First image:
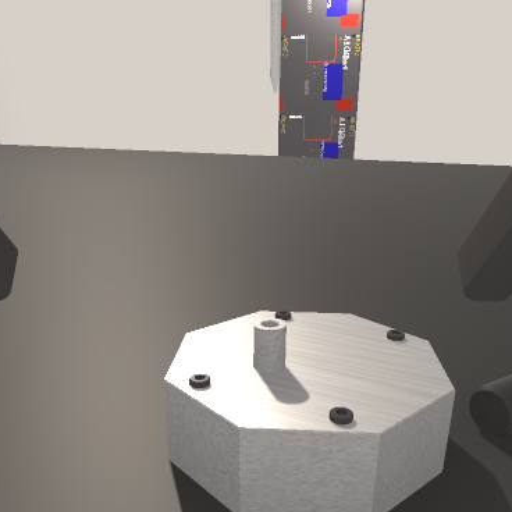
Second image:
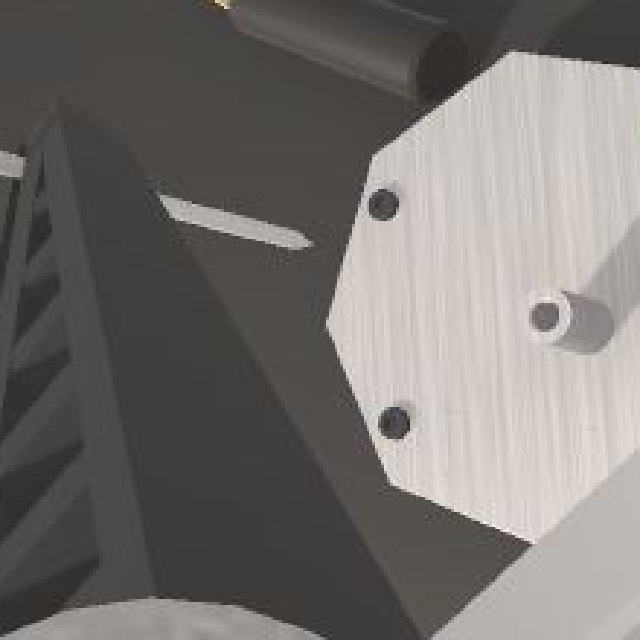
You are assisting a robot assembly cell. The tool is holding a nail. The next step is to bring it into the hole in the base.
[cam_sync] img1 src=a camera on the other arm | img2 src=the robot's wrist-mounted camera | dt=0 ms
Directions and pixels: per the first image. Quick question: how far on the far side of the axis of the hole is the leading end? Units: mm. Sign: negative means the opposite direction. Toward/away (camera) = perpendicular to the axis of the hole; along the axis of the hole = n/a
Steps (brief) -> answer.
The first image: leading end at x=275, y=93, hole at x=270, y=323
The second image: leading end at x=311, y=244, hole at x=544, y=315
Let g be the gap along the axis, d the offset away from the first image's camera, and s the offset to the right in the first image
s ≈ 0.3 mm
In the first image it looks 49.6 mm out along the axis: 0.93 g + 0.37 d = 49.6
In the second image it looks -1.0 mm across the axis (down is positive): 0.72 d - 0.69 s = -1.0
Solving: g = 53.8 mm, d = -1.1 mm
Final answer: -1.1

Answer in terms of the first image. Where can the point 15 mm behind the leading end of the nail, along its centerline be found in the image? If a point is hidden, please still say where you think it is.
x=276, y=13

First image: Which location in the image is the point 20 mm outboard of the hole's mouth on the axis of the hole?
x=271, y=246

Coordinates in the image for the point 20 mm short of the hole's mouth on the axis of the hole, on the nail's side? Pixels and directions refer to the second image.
x=465, y=294

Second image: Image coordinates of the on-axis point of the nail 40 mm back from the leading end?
x=65, y=179

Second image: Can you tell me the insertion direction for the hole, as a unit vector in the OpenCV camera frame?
[0.73, 0.19, 0.65]

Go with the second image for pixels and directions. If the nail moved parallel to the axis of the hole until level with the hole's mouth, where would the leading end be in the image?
x=549, y=309

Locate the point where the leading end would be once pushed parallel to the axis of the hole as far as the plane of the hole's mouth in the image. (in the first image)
x=271, y=325
